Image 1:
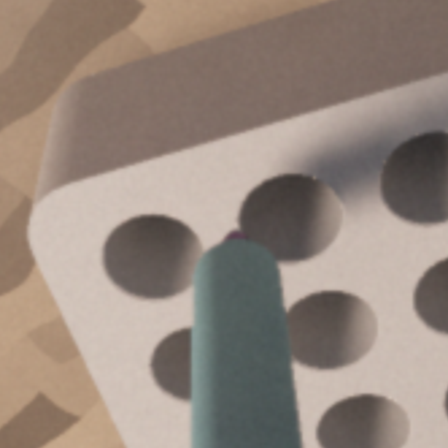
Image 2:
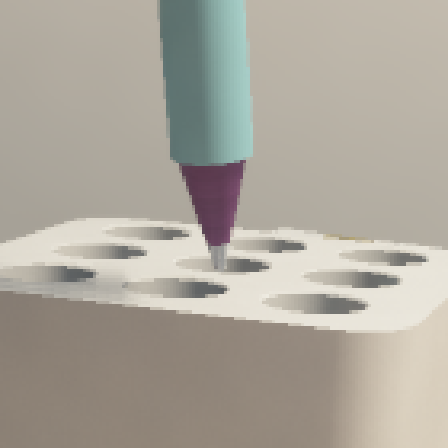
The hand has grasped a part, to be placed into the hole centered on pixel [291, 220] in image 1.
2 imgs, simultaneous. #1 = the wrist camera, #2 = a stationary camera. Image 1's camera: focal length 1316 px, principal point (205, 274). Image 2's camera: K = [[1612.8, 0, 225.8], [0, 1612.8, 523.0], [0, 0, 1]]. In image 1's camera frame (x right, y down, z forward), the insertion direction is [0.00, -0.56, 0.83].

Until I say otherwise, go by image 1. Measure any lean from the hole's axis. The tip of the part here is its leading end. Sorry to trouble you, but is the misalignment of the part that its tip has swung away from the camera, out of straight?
Yes

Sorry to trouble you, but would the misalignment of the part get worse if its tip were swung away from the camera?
Yes

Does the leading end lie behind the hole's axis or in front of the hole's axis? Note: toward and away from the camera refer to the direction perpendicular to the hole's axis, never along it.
in front
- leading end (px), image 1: (234, 231)
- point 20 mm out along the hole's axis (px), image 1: (297, 282)
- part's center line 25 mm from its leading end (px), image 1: (237, 289)
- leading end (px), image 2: (220, 270)
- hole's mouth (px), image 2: (176, 286)
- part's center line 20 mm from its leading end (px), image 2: (212, 161)
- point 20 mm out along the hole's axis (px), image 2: (179, 177)
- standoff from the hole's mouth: 4.7 mm
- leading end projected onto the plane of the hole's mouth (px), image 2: (218, 295)
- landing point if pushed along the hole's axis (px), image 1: (234, 217)
